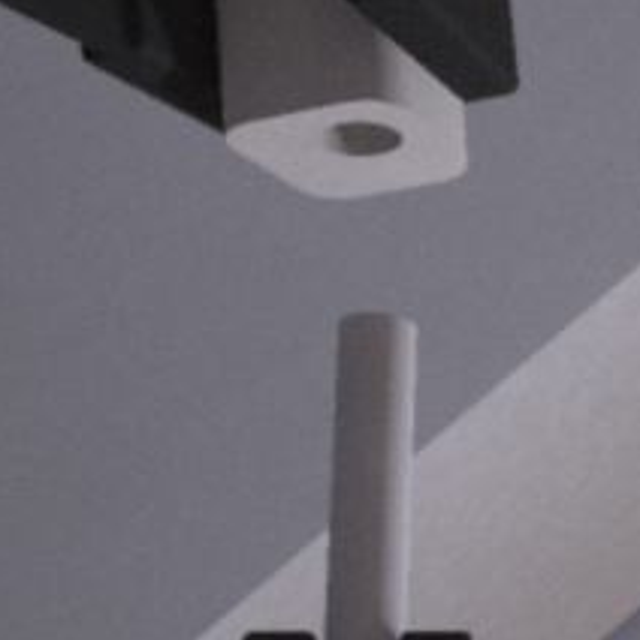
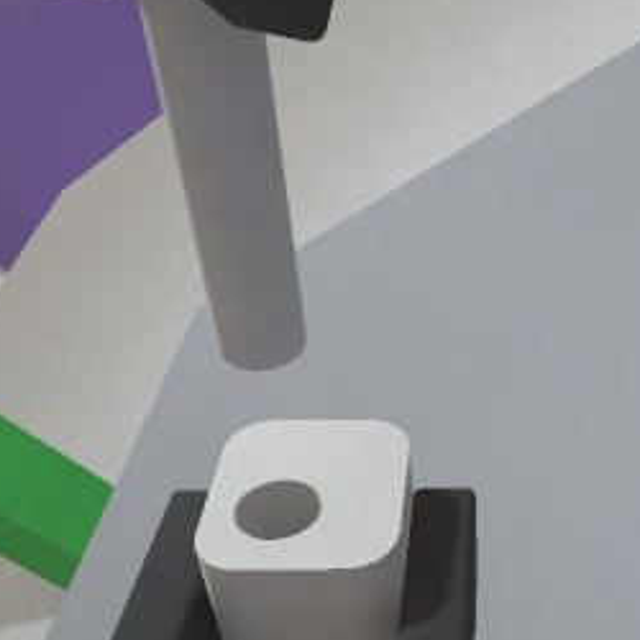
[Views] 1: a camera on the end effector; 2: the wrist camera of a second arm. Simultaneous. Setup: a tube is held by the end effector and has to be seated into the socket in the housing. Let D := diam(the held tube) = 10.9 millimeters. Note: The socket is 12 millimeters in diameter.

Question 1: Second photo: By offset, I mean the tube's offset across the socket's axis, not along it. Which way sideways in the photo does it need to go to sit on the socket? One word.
left
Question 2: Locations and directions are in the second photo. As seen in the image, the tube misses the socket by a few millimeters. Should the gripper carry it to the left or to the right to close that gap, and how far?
To the left, 2.2 mm
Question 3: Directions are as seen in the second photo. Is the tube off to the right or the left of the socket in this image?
The right
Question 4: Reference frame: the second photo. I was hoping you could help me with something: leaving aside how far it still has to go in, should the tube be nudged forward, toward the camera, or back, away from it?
forward
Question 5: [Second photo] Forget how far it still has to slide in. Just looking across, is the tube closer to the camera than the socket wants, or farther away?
farther away
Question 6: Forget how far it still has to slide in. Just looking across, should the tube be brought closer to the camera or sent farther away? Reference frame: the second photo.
closer
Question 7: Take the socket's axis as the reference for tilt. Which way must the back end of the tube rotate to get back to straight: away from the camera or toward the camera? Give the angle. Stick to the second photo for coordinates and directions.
Away from the camera, 8.4°
